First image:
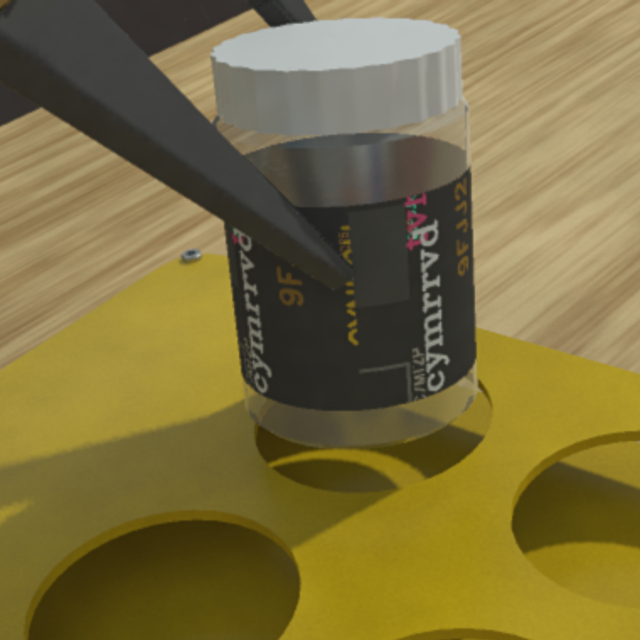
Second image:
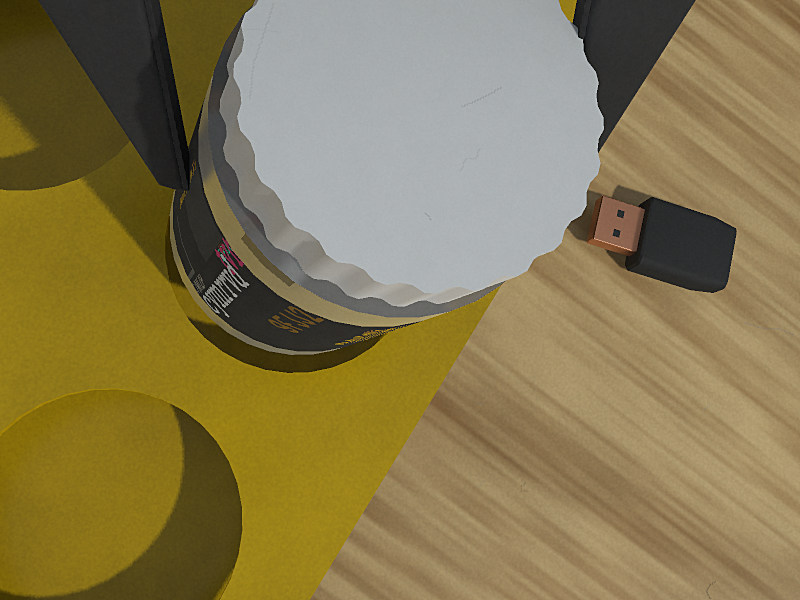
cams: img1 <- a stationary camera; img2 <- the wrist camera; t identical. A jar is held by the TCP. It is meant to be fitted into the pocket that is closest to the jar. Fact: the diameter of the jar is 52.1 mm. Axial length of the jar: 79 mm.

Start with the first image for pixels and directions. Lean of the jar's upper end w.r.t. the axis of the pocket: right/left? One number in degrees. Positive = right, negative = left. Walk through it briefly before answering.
Bottom at (361, 398)
50 mm back along its center line: (345, 182)
If it were straight, that would be at (332, 197)
The difference has a component of 14.8 px right
At about 4.87 px/mm, that's 14.8 / 4.87 = 3.0 mm
Its upper end leans asin(3.0 / 50) = 3° that way, so its bottom points left
Answer: +3
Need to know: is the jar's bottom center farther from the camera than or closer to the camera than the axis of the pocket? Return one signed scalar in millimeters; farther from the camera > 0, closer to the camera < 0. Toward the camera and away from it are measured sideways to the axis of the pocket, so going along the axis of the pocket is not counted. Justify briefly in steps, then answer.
The first image: bottom at (361, 398), pocket at (372, 416)
The second image: bottom at (296, 231), pocket at (295, 246)
Let g be the gap along the axis, d the offset away from the first image's camera, and s the offset to the right in the first image
s ≈ -1.9 mm
In the first image it looks 4.5 mm out along the axis: 0.82 g + 0.58 d = 4.5
In the second image it looks -0.5 mm across the axis (right is positive): 0.92 d + 0.38 s = -0.5
Solving: g = 5.3 mm, d = 0.2 mm
Answer: +0.2
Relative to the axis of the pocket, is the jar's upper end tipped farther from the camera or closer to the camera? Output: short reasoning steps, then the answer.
If it were straight, the jar would be seen about 56° from end-on
It's seen about 64° from end-on
Its upper end leans 64 - 56 = 8° farther from the camera, so its bottom points closer to the camera
Answer: farther
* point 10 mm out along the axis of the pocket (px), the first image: (367, 380)
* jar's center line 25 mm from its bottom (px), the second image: (326, 202)
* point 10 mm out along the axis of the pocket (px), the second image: (298, 234)
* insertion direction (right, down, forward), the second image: [-0.18, 0.18, 0.97]
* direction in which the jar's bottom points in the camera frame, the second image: [-0.33, 0.14, 0.94]
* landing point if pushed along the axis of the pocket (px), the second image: (295, 238)
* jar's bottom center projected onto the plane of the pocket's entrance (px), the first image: (364, 417)
